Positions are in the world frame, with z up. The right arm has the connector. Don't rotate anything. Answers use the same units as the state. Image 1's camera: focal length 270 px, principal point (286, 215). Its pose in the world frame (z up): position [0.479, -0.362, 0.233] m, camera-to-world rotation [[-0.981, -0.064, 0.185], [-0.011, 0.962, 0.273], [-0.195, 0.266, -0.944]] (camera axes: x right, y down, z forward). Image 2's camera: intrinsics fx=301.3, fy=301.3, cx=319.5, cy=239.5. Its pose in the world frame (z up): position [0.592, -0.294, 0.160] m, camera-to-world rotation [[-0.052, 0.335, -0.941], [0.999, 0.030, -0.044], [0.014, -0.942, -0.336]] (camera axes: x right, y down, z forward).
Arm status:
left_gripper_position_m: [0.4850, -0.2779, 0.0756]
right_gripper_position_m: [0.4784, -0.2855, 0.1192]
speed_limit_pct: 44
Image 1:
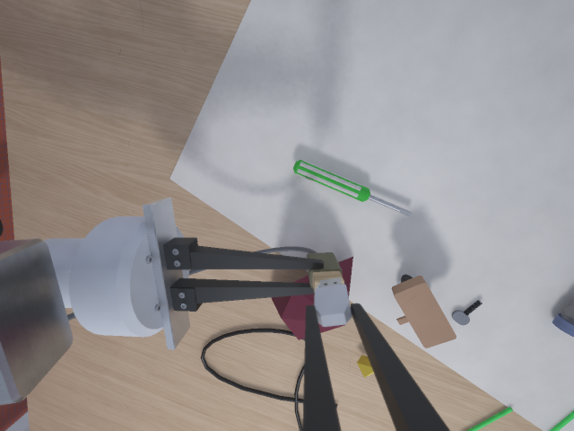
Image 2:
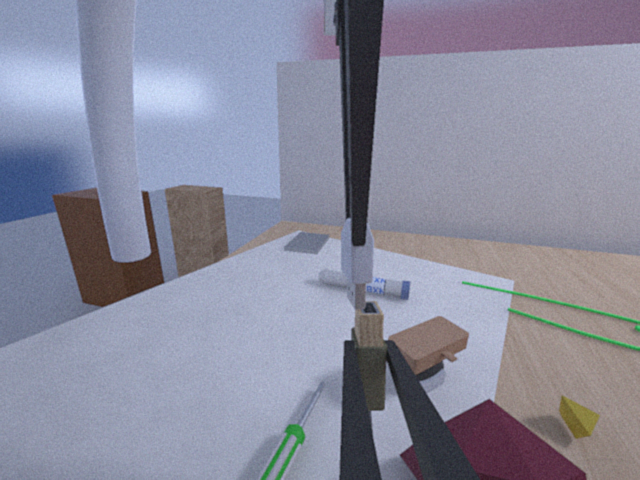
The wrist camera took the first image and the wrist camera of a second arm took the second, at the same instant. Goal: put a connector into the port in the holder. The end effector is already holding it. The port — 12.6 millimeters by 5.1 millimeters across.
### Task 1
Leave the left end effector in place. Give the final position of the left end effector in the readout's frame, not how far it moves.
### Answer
[0.4850, -0.2779, 0.0756]

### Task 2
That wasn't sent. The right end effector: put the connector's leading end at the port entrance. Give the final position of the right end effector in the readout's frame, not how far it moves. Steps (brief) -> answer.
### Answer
Now at [0.4784, -0.2855, 0.1192]
Move by [0.0004, 0.0055, -0.0017]
x: 0.4784 + 0.0004 = 0.4788
y: -0.2855 + 0.0055 = -0.2800
z: 0.1192 - 0.0017 = 0.1175
Answer: [0.4788, -0.2800, 0.1175]
